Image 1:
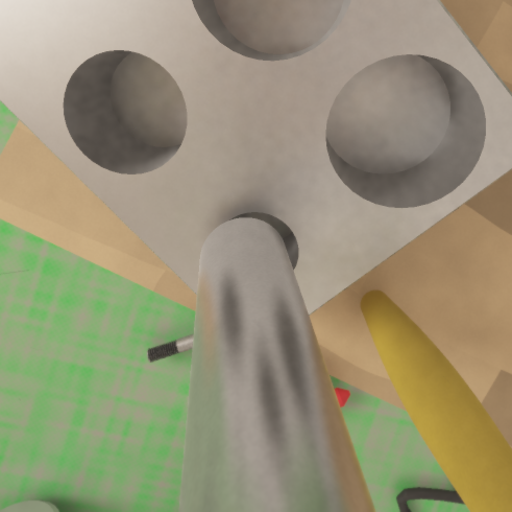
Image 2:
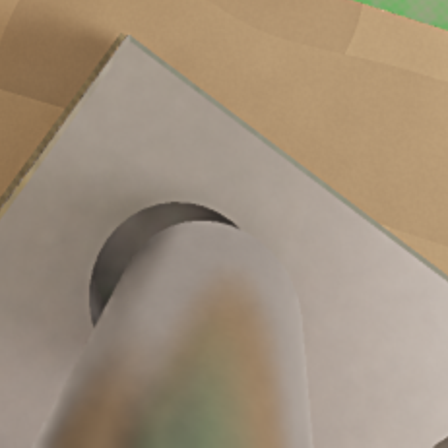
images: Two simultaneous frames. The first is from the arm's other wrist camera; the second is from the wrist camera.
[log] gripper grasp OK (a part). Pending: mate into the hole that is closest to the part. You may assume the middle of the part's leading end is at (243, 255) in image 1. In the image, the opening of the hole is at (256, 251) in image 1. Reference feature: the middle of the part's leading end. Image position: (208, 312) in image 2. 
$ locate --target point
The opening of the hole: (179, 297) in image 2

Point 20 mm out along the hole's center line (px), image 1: (248, 285)
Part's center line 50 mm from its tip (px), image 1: (257, 364)
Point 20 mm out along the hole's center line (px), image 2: (192, 332)
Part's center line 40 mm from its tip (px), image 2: (183, 436)
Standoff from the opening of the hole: 5.6 mm
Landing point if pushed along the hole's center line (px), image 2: (204, 303)
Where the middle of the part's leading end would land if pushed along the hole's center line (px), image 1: (245, 246)
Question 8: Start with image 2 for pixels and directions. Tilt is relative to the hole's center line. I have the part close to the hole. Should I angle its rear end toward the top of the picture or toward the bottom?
Top
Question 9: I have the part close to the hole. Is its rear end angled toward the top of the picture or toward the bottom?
Bottom
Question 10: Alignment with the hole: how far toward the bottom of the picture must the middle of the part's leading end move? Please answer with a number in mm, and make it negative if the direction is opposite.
-0.8
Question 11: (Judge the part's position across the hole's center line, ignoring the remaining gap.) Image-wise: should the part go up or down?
Up
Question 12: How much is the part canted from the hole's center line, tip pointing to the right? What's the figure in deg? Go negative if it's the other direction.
+11
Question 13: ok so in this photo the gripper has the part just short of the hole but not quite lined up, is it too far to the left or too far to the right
too far to the right
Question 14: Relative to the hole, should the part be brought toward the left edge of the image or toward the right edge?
It should be brought toward the left edge.
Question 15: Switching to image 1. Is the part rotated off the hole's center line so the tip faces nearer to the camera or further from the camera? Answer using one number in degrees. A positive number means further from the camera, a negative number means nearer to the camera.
+5
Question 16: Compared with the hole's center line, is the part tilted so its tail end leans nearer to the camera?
Yes
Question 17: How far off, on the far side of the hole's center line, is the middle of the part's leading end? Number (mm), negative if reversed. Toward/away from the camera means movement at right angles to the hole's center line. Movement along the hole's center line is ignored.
-0.7
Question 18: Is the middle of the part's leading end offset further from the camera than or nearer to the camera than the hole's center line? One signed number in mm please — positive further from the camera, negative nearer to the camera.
-0.7
